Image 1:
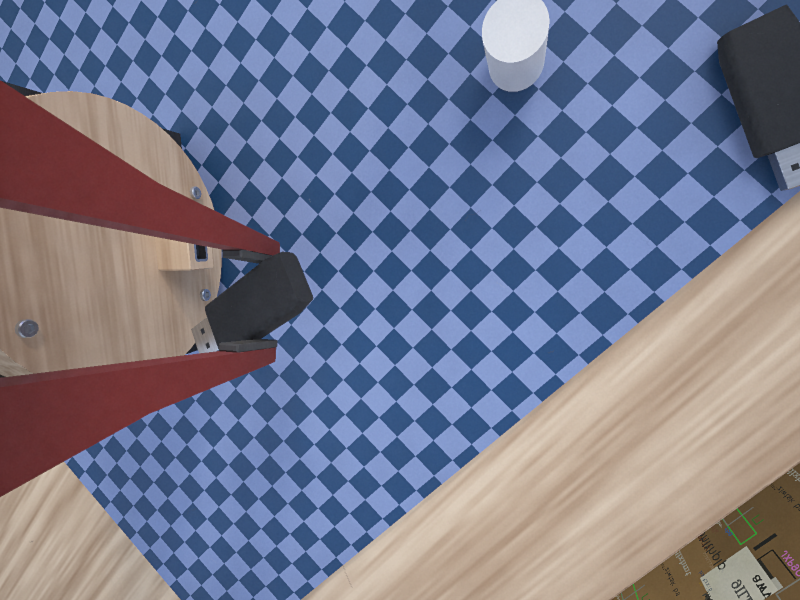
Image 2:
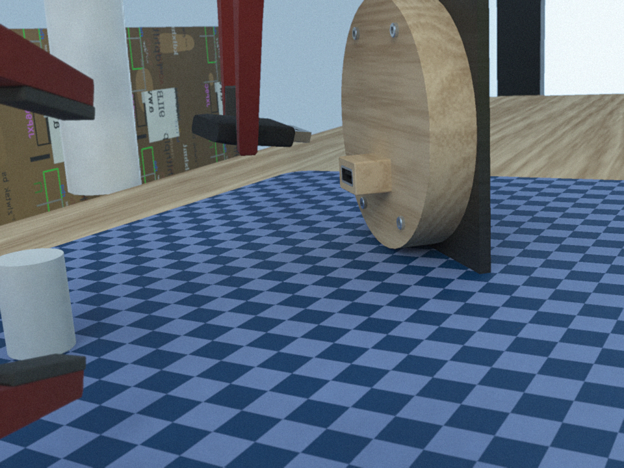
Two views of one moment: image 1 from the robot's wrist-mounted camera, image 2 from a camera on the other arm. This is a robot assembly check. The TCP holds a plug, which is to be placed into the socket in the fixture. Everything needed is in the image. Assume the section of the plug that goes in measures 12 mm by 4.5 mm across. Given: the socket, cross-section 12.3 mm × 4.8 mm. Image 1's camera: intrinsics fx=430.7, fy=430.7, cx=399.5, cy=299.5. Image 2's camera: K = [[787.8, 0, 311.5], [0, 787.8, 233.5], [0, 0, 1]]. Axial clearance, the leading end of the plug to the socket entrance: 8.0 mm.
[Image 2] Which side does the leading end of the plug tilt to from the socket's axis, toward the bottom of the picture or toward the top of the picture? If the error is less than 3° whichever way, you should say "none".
Down
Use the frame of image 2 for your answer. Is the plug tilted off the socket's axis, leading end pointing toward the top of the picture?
No
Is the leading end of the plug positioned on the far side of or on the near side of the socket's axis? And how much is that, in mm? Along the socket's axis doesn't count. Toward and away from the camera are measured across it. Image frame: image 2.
33 mm to the far side
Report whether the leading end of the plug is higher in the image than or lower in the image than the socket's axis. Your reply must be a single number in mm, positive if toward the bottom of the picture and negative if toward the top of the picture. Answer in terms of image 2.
-18
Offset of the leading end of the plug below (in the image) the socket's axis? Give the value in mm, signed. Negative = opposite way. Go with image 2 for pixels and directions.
-18
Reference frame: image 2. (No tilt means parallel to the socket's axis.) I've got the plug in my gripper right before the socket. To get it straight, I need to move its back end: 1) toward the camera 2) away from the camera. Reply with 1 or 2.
2
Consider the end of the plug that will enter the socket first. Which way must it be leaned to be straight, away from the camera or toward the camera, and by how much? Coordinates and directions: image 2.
Toward the camera, 30°
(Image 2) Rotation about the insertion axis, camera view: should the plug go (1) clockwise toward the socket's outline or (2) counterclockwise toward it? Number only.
2
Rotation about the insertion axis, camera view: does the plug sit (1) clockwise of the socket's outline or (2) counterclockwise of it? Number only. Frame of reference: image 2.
1
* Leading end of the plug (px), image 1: (201, 344)
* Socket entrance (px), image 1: (200, 242)
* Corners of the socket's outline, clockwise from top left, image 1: (193, 225), (203, 225), (206, 258), (197, 259)
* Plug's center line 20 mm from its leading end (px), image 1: (236, 319)
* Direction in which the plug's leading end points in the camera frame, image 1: [-0.77, 0.45, 0.46]
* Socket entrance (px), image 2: (347, 175)
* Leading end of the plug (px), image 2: (301, 134)
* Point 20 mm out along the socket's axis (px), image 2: (295, 181)
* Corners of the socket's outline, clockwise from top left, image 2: (341, 167), (351, 171), (352, 184), (342, 179)
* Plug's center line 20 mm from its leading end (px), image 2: (265, 131)
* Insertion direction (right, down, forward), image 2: [0.96, -0.12, 0.24]
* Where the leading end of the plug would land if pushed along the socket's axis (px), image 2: (319, 132)
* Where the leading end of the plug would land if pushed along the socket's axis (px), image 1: (182, 343)
